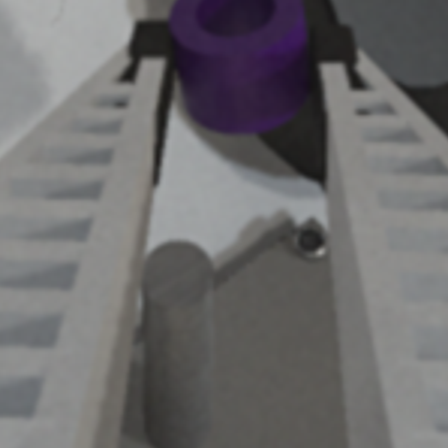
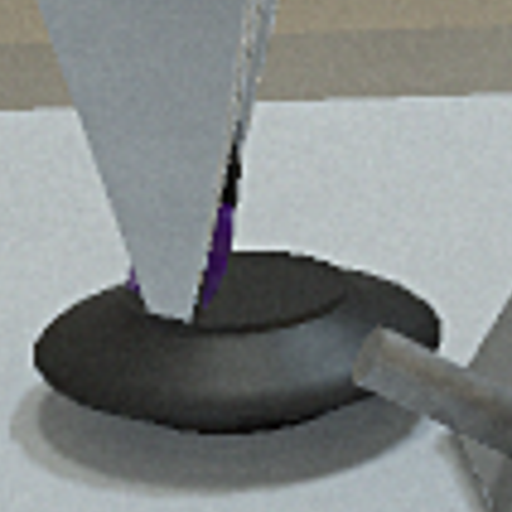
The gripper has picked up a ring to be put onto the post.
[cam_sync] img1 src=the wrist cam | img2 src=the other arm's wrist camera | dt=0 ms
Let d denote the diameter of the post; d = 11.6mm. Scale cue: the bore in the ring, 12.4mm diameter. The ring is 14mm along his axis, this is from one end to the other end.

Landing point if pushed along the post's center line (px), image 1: [242, 232]
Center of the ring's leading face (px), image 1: [246, 86]
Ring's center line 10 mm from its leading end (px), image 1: [238, 32]
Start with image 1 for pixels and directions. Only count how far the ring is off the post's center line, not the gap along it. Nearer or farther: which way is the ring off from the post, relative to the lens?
Farther
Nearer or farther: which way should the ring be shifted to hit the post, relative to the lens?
Nearer
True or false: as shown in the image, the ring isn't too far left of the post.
True
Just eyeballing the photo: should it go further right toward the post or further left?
It should go further left.
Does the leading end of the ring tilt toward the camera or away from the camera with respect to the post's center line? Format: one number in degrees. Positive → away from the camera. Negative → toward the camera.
-5
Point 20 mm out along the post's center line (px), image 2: [273, 309]
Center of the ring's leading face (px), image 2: [216, 257]
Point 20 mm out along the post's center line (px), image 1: [177, 180]
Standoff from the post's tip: 31.2 mm
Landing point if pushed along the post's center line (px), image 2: [359, 327]
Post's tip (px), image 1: [177, 273]
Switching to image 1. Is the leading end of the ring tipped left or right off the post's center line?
Right
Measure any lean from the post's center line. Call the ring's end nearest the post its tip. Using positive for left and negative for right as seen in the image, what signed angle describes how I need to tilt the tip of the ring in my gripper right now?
8°
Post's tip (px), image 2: [367, 354]
